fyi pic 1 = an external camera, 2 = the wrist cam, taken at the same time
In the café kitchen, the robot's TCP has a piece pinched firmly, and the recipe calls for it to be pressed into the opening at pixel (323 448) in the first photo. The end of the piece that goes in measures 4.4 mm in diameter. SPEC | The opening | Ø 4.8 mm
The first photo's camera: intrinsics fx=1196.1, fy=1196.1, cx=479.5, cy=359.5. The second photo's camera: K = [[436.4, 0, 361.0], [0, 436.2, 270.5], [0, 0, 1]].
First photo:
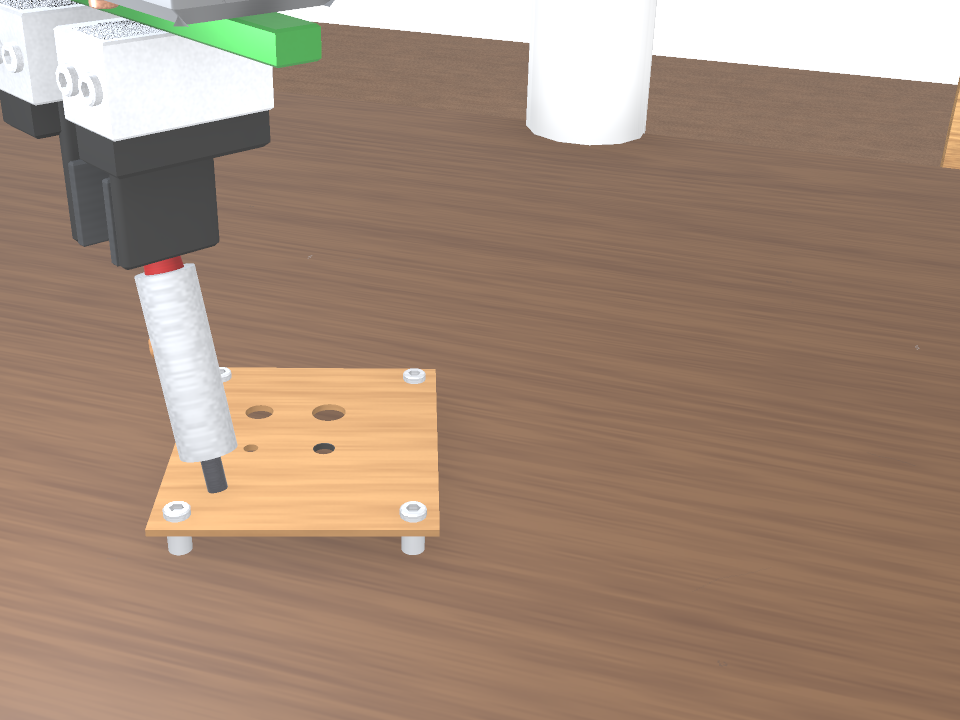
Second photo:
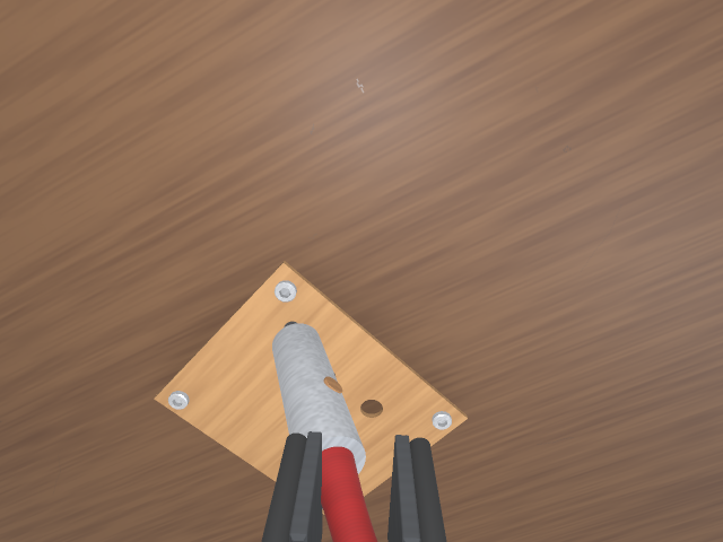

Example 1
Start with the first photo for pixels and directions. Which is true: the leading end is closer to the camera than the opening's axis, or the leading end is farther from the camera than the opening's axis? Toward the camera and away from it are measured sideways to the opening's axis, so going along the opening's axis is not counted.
Closer
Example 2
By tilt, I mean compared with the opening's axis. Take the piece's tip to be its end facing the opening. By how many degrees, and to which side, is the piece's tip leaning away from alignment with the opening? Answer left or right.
9 degrees, right
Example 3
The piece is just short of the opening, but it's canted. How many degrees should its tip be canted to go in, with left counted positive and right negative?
+9°
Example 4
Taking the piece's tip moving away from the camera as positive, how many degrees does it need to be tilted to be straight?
15°
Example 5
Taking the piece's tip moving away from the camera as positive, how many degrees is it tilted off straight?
-15°
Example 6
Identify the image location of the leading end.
x=218, y=489
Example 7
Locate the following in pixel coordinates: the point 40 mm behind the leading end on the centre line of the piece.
x=174, y=309
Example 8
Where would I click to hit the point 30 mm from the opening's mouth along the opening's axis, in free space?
x=320, y=330
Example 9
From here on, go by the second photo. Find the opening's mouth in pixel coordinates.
x=292, y=409
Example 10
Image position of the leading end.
x=291, y=327
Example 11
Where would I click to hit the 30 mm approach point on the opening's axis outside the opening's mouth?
x=271, y=494
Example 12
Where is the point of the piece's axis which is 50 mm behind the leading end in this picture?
x=334, y=472
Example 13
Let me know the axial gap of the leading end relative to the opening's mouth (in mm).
0.8 mm
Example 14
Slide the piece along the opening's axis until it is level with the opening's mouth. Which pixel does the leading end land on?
x=291, y=326
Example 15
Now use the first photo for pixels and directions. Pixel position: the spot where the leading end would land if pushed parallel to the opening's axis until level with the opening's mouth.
x=218, y=492
